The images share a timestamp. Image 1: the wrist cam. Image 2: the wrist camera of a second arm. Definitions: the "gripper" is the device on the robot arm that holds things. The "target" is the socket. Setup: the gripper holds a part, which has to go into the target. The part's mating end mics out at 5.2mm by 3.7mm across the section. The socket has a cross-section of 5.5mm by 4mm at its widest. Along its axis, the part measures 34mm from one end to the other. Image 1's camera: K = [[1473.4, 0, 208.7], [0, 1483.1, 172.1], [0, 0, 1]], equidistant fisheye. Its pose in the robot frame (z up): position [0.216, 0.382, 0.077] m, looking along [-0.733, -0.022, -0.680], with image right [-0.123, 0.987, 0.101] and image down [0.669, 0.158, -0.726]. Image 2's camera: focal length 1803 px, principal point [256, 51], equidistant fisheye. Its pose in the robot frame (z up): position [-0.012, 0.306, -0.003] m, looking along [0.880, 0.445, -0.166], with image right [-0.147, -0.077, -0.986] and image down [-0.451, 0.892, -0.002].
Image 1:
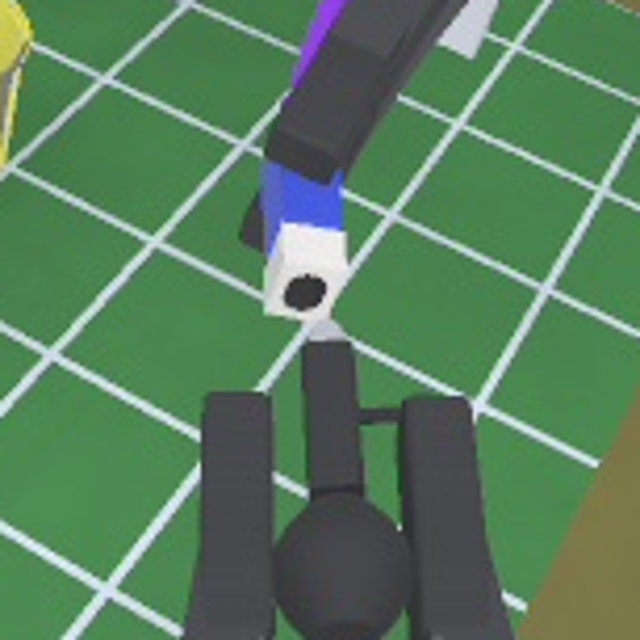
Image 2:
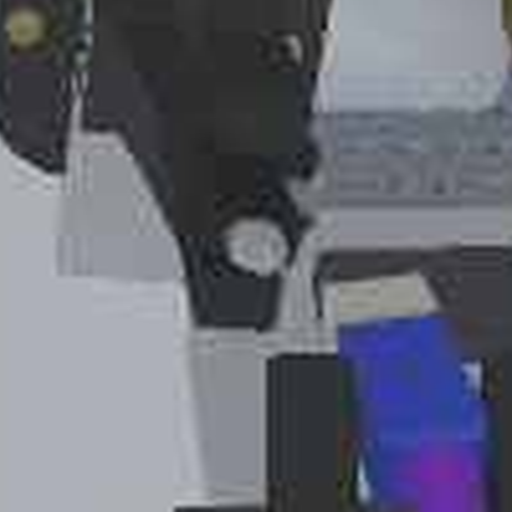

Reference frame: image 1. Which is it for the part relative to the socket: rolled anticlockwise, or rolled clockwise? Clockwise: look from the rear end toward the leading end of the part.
anticlockwise
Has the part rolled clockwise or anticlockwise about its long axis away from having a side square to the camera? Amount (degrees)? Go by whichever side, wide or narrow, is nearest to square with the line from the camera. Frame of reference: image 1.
Hard to tell from this view: probably between 9.0° clockwise and 22.0° anticlockwise. A closer look or another angle would help.
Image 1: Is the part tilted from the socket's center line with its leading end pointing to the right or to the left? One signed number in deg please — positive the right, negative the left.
-0.7
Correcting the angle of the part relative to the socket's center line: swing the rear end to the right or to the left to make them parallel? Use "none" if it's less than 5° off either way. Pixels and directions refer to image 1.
none
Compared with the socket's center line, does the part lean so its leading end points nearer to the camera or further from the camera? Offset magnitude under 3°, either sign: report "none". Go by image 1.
none
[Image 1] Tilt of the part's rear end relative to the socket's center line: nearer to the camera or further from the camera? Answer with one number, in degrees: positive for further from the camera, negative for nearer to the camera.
+0.1
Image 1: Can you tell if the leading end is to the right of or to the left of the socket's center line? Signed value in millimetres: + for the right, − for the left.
+2.0
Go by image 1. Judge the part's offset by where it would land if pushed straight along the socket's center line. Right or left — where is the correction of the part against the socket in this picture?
Left
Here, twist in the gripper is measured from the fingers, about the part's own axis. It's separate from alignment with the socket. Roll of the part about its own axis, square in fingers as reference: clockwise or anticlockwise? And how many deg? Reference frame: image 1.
anticlockwise, 8.7°
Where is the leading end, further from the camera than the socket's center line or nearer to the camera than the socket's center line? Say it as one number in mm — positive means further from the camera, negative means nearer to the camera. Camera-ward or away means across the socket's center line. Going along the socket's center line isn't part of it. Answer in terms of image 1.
-7.4
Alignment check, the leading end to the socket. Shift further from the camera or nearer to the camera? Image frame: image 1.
further
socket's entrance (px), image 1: [304, 293]
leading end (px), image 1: [326, 329]
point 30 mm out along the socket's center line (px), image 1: [313, 534]
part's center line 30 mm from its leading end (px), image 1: [343, 599]
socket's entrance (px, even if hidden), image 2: [373, 315]
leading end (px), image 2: [262, 262]
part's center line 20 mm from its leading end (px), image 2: [234, 172]
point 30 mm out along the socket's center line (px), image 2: [314, 169]
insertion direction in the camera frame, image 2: [0.13, 0.35, -0.93]
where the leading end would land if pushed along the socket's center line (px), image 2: [281, 323]
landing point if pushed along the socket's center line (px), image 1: [322, 244]
